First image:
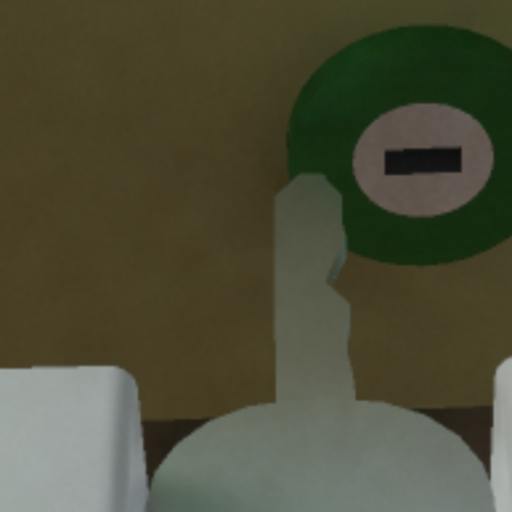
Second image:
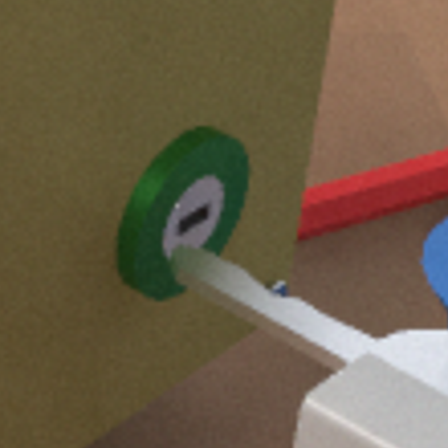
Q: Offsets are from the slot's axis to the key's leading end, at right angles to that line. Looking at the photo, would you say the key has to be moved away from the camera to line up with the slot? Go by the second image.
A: Yes
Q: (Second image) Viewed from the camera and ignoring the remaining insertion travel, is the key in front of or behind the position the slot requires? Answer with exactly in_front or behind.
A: in_front
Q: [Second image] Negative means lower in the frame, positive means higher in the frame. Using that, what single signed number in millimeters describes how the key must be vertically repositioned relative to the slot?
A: +5.1 mm
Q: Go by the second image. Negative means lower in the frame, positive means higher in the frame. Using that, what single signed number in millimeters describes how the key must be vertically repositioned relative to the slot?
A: +5.1 mm
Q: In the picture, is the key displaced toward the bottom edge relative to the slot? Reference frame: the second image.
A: Yes
